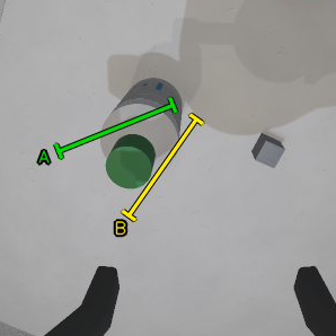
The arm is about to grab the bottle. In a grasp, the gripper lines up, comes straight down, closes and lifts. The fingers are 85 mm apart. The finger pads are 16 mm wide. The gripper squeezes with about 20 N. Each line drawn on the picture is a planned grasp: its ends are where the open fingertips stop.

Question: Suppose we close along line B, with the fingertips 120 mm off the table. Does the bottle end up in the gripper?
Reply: No
